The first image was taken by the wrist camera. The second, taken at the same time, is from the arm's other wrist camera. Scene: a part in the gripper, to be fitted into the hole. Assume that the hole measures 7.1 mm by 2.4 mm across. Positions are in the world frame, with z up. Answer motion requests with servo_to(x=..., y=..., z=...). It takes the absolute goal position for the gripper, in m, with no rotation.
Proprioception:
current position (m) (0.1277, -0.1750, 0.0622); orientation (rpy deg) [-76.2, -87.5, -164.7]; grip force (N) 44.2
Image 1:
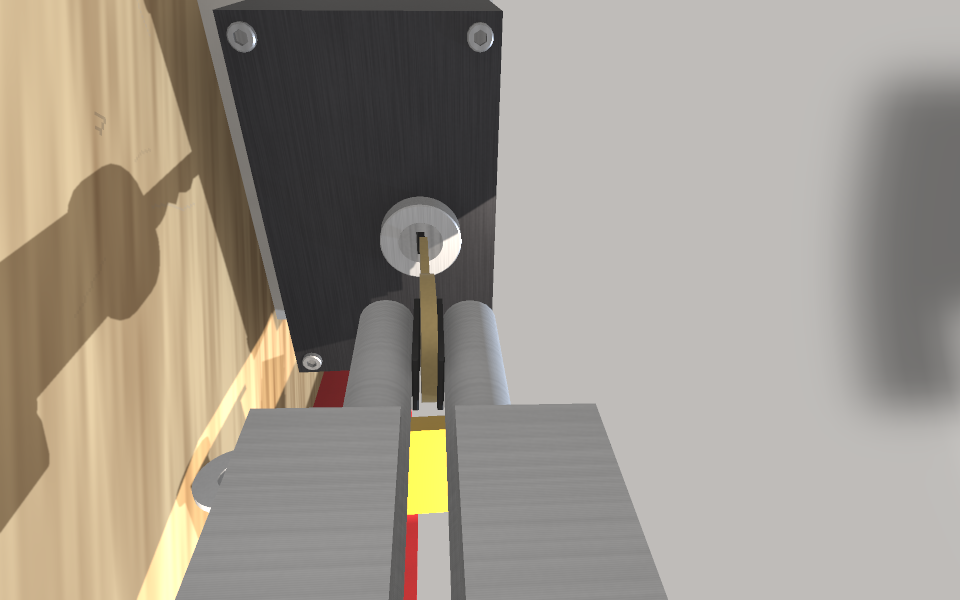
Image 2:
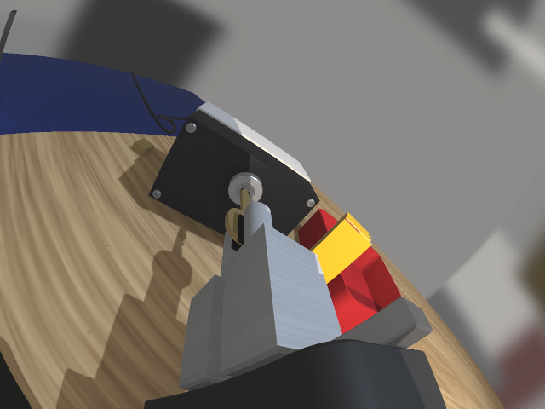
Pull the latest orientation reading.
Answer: [-76.2, -87.5, -164.7]
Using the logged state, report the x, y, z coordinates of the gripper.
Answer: (0.1277, -0.1750, 0.0622)
